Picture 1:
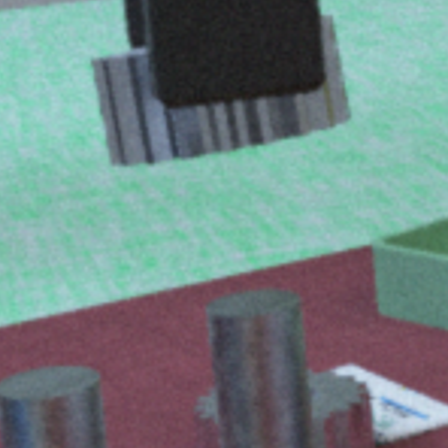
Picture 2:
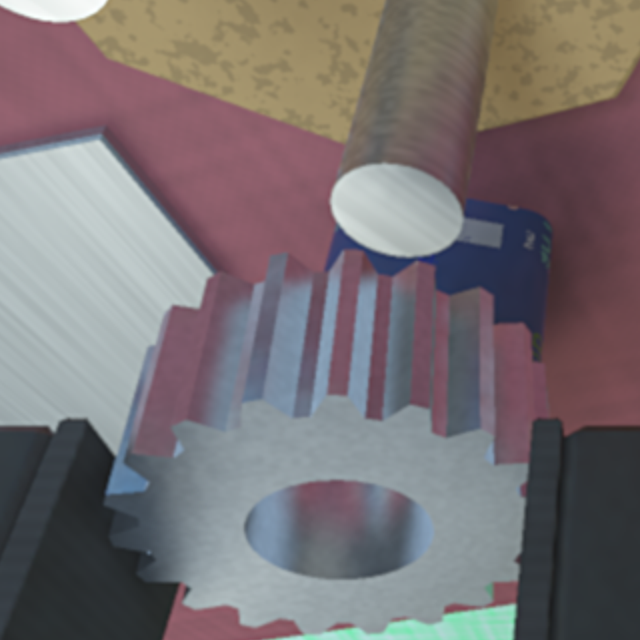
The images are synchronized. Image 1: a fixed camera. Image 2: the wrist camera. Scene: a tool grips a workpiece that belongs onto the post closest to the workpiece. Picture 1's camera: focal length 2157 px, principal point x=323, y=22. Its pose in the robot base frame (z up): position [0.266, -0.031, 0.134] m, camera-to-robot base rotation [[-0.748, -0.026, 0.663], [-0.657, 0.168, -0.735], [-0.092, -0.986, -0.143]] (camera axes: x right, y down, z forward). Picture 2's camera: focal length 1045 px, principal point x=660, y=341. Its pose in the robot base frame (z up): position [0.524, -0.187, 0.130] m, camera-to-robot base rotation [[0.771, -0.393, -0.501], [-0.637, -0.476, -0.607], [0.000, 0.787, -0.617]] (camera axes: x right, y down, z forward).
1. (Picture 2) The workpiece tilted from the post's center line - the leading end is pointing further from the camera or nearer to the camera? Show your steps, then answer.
If it were straight, the workpiece would be seen about 56° from end-on
It's seen about 50° from end-on
Its rear end leans 56 - 50 = 6° nearer to the camera, so its leading end points further from the camera
=> Further
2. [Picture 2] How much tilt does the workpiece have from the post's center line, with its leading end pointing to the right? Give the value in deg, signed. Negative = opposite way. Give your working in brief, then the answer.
Leading end at x=354, y=391
10 mm back along its center line: x=344, y=492
If it were straight, that would be at x=331, y=498
The difference has a component of 11.8 px to the right
At about 13.5 px/mm, that's 11.8 / 13.5 = 0.9 mm
Its rear end leans asin(0.9 / 10) = 5° that way, so its leading end points to the left
=> -5
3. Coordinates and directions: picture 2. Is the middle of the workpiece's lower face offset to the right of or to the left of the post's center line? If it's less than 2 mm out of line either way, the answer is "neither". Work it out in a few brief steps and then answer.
Leading end at x=354, y=391, post at x=397, y=212
Gap along the axis ≈ 21.7 mm
Pushed straight on, it lands at x=395, y=206
Its miss has a component of 3.2 px to the left
Scale that way ≈ 10.79 px/mm
Offset = 3.2 / 10.79 = 0.3 mm
=> neither
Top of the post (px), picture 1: x=253, y=302
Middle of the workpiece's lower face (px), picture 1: x=230, y=141
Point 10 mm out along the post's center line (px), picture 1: x=245, y=228
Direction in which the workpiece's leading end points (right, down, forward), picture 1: [0.18, 0.98, 0.04]
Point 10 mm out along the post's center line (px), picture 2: x=380, y=291
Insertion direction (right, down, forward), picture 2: [0.00, -0.79, 0.62]
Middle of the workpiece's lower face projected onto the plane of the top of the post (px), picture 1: x=247, y=303
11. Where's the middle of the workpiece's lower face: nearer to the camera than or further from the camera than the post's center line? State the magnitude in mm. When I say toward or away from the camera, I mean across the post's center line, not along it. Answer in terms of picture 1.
0.1 mm nearer
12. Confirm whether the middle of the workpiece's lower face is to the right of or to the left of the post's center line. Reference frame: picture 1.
Left
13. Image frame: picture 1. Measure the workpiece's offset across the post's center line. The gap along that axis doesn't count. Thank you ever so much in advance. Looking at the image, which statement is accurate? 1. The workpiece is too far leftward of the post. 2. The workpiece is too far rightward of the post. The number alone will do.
1
